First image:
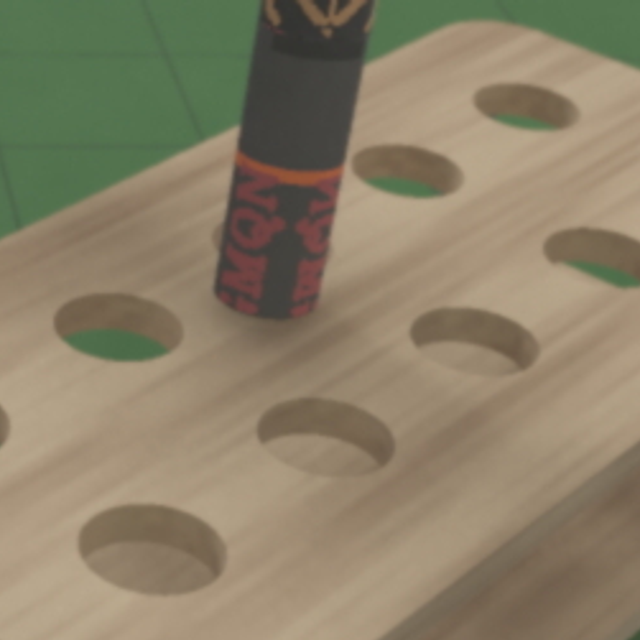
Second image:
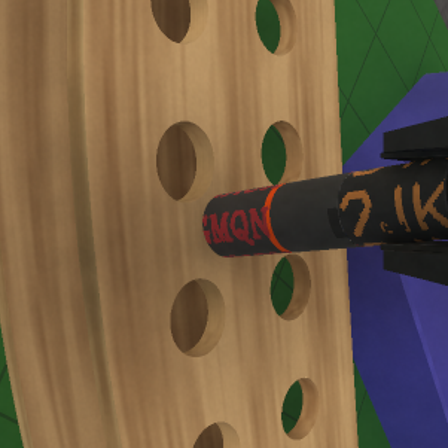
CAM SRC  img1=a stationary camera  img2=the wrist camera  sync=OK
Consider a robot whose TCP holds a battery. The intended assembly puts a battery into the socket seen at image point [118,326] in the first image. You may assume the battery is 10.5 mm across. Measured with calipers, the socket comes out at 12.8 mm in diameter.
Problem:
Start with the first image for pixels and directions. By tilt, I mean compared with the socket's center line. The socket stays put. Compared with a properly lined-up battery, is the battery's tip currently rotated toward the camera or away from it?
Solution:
The tip is rotated 8° toward the camera.

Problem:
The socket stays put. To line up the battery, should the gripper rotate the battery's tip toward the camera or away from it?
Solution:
Rotate the tip 8° away from the camera.

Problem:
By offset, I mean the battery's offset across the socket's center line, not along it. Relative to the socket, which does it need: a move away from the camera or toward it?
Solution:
toward

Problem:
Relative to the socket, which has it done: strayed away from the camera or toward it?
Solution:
away

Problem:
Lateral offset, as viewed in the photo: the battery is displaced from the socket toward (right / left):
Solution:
Right

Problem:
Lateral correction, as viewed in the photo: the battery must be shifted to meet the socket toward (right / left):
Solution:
Left

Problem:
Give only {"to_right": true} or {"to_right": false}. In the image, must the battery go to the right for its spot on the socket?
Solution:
{"to_right": false}
